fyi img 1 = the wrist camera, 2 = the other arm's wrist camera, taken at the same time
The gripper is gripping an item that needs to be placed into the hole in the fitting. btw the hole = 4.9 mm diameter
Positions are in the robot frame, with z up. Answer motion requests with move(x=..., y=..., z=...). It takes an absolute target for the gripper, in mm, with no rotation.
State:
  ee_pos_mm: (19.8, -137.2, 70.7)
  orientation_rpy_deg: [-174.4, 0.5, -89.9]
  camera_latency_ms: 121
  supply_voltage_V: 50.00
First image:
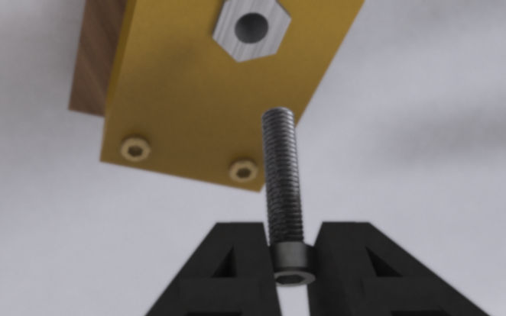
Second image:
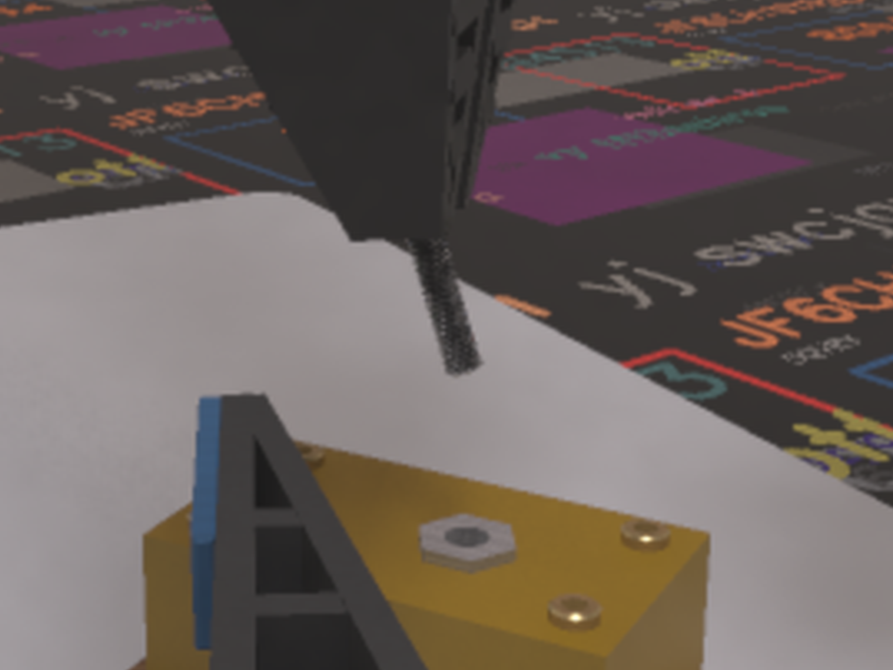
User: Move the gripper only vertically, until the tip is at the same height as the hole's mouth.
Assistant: move(x=19.8, y=-137.2, z=51.1)
